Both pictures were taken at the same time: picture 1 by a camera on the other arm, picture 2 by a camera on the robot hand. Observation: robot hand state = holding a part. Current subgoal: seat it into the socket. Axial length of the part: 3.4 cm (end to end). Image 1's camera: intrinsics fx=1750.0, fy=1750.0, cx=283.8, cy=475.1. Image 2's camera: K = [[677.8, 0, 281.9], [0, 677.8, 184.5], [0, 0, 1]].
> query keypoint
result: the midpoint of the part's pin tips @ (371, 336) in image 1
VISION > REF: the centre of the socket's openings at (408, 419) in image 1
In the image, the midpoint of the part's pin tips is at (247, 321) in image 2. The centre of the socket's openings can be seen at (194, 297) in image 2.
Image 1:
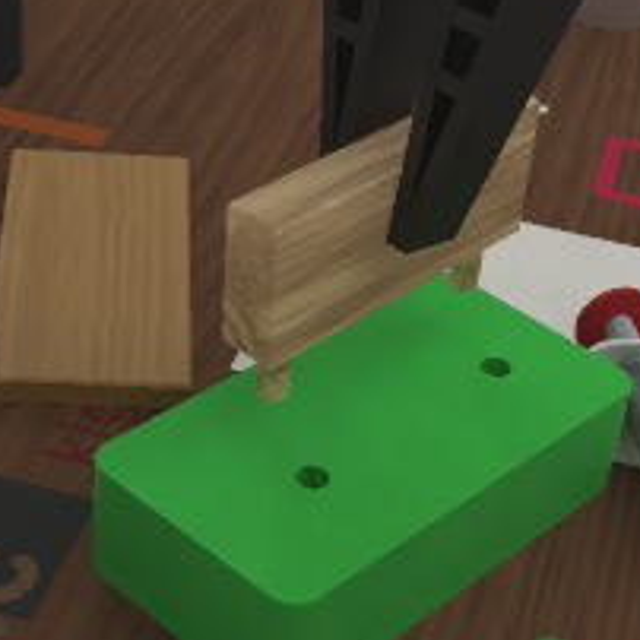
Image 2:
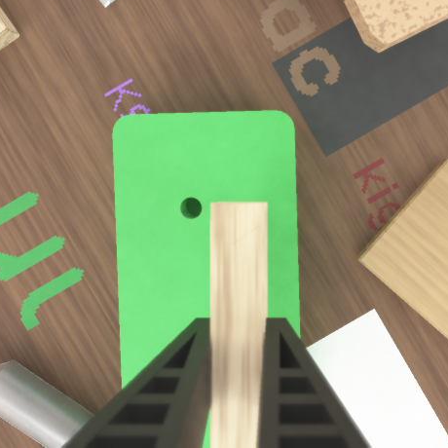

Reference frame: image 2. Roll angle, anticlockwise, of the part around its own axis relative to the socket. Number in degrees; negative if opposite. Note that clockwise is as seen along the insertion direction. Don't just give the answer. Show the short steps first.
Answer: Across its leading end, its midline runs from (236, 321) to (257, 321)
Matched to the socket, that would run from (236, 322) to (257, 321)
So it's rolled about 2° clockwise
So: -2
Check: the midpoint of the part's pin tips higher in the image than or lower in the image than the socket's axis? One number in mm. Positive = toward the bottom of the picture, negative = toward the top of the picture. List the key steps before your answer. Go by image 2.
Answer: Leading end at (247, 321), socket at (194, 297)
Gap along the axis ≈ 6.4 mm
Pushed straight in, it lands at (248, 315)
Its miss has a component of 17.6 px toward the bottom of the picture
Scale that way ≈ 4.1 px/mm
Offset = 17.6 / 4.1 = 4.3 mm
So: 4.3
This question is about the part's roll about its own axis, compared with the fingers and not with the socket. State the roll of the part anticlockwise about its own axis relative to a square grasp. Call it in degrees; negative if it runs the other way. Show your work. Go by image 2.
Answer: Across its leading end, its midline runs from (236, 321) to (257, 321)
Square in the fingers, that would run from (236, 321) to (257, 321)
So it's rolled about 0°
So: 0
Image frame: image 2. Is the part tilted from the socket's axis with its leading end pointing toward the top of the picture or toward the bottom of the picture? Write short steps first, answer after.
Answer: Leading end at (247, 321)
30 mm back along its center line: (238, 350)
If it were straight, that would be at (239, 359)
The difference has a component of 8.3 px toward the top of the picture
At about 5.25 px/mm, that's 8.3 / 5.25 = 1.6 mm
Its rear end leans asin(1.6 / 30) = 3° that way, so its leading end points toward the bottom of the picture
So: down
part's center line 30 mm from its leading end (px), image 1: (389, 174)
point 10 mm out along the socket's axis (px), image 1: (417, 367)
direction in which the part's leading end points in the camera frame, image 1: [-0.05, 0.74, 0.67]
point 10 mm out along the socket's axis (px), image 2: (188, 306)
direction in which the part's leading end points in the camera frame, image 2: [0.00, 0.02, 1.00]
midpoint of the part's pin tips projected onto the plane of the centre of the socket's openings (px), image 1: (366, 369)
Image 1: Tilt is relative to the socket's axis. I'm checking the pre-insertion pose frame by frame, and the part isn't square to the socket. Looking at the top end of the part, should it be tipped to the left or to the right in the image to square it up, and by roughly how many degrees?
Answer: To the right, about 2°
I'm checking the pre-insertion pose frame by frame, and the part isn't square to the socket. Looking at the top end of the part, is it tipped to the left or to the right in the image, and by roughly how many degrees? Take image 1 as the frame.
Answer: To the left, about 2°
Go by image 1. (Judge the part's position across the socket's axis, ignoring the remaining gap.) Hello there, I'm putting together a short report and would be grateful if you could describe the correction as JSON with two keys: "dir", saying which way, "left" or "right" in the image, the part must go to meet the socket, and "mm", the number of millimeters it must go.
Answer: {"dir": "right", "mm": 7.8}
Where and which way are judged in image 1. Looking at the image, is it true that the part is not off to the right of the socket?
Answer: Yes
